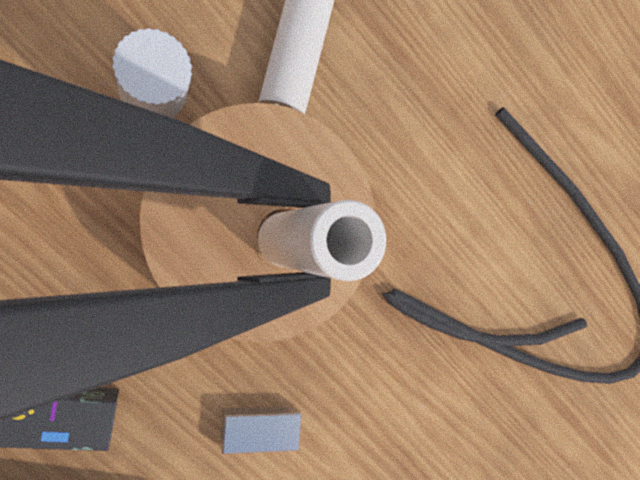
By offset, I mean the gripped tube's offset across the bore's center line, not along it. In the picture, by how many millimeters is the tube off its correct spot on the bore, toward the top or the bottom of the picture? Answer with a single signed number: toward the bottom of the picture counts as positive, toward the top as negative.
+1 mm

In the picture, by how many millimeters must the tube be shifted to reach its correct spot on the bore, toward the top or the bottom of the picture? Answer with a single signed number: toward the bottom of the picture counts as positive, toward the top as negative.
-1 mm

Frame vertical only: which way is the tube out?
Toward the bottom

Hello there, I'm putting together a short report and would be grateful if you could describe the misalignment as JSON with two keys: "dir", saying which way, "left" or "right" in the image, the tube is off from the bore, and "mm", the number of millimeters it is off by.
{"dir": "left", "mm": 2}
